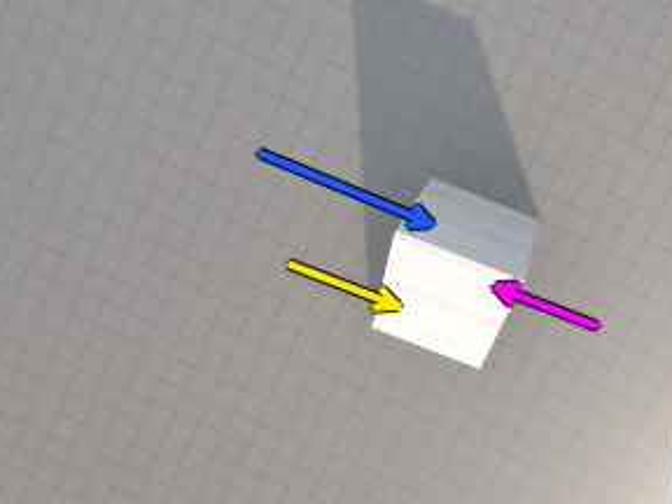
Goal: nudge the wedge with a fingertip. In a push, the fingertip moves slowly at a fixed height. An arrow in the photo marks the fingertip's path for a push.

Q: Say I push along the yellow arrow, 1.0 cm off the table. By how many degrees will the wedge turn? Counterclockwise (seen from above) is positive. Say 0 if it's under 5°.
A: 17
